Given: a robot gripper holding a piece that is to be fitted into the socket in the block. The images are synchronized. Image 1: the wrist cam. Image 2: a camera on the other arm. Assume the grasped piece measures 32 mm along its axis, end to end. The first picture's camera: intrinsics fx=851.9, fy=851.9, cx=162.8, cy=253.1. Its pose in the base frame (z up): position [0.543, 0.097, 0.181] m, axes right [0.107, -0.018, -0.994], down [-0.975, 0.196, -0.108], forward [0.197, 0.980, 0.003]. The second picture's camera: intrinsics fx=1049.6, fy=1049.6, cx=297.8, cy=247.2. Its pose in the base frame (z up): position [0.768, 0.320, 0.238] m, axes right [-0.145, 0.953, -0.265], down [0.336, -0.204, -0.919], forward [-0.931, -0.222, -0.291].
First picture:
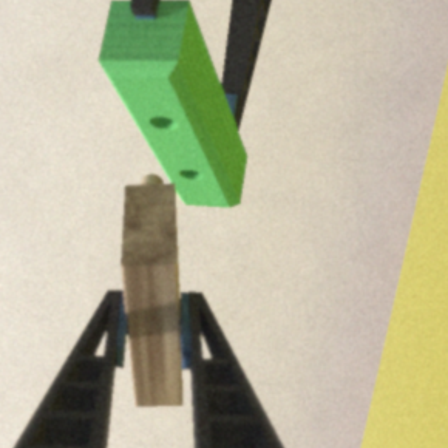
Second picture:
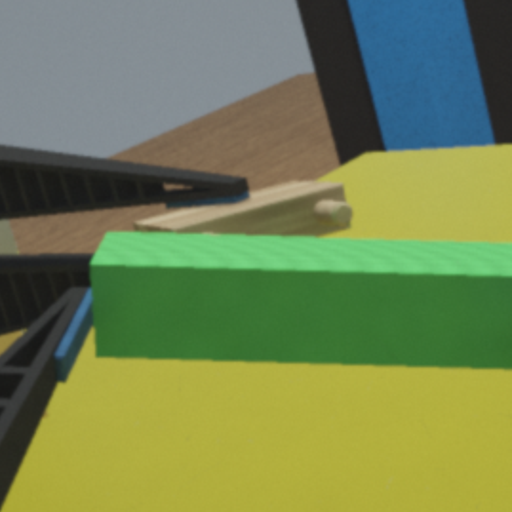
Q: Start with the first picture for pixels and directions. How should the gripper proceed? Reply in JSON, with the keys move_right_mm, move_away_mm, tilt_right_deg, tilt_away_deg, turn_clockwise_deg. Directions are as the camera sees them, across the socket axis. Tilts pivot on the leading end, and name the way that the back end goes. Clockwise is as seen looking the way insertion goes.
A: {"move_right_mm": 1.7, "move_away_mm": 5.3, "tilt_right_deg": -6, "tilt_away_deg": 32, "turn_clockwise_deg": -10}
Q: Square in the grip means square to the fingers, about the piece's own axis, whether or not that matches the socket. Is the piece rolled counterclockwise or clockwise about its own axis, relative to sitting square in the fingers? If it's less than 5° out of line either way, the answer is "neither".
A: neither
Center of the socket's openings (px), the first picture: [178, 150]
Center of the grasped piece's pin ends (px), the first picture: [155, 231]
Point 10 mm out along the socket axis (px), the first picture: [170, 191]
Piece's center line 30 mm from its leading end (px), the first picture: [154, 333]
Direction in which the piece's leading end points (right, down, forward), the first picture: [0.00, -0.65, 0.76]
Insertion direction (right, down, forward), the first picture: [0.17, -0.94, 0.30]
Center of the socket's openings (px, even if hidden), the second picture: [312, 277]
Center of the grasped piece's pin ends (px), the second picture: [285, 230]
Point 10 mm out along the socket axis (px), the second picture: [313, 255]
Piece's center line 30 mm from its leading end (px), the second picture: [223, 223]
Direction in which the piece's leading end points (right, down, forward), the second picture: [0.45, 0.07, -0.89]
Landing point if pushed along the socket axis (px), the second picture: [280, 276]
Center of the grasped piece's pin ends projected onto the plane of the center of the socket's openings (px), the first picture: [172, 139]
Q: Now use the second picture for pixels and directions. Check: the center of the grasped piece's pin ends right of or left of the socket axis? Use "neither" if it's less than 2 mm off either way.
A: Left
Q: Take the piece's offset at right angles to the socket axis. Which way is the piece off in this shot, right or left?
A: It's off to the left.
